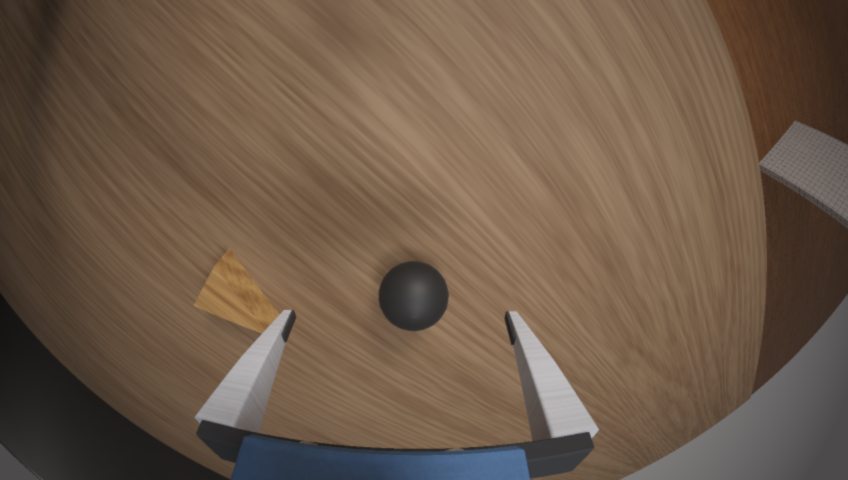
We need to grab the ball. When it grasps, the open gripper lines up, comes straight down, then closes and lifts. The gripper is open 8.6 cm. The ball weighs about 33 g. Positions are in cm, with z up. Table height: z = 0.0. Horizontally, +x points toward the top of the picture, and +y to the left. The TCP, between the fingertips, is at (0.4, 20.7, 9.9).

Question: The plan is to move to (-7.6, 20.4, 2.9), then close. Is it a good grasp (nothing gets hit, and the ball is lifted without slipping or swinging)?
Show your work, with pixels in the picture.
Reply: Open fingertips: (353, 328) and (473, 329)
Their height above the table: 2.9 cm
Way in: clear.
Between the pads: nothing. They close 0.2 cm to the side of it.
Answer: No
